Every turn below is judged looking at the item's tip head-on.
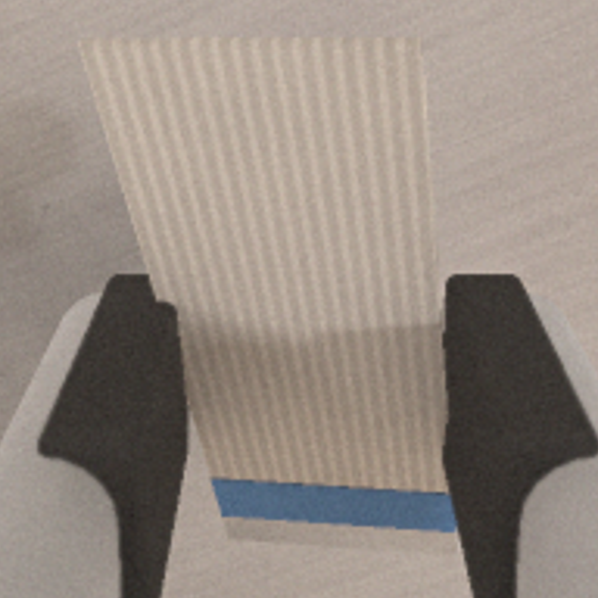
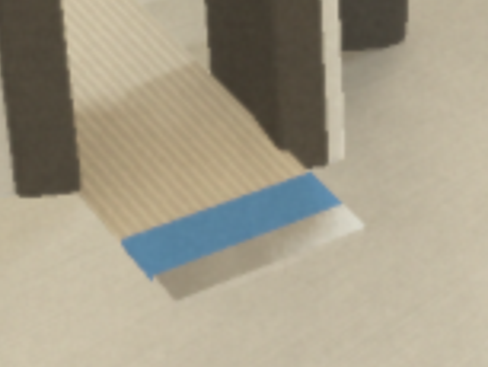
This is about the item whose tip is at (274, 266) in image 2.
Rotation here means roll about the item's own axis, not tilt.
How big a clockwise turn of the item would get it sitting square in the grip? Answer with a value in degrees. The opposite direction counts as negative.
+9.3
